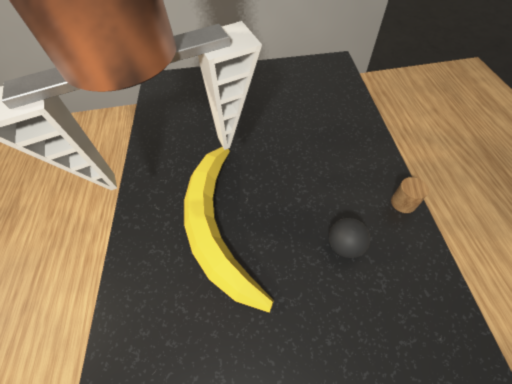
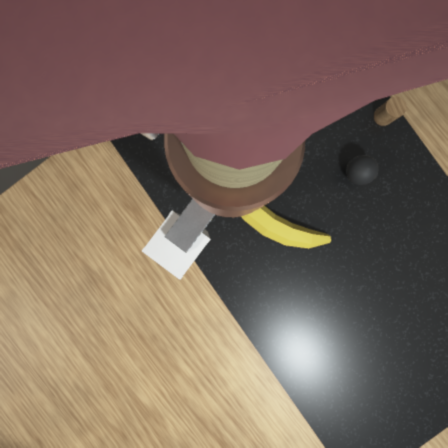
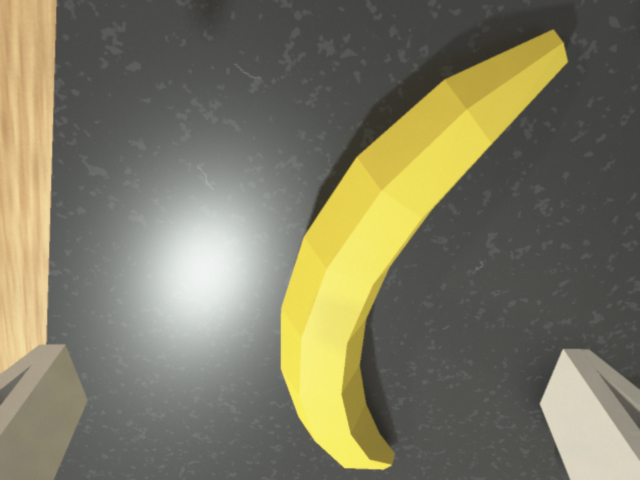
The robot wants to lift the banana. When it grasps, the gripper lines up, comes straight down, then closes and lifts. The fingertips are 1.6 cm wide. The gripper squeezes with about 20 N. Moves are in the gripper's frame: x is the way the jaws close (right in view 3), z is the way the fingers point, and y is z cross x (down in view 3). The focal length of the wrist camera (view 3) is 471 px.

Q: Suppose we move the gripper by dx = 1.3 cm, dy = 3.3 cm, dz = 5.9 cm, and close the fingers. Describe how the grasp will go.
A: It's held firmly, and lifts cleanly.

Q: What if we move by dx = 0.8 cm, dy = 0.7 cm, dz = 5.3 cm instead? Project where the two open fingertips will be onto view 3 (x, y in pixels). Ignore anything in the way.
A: [188, 249] and [498, 253]

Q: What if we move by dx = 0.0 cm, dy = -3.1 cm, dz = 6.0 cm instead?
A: [142, 116] and [491, 120]
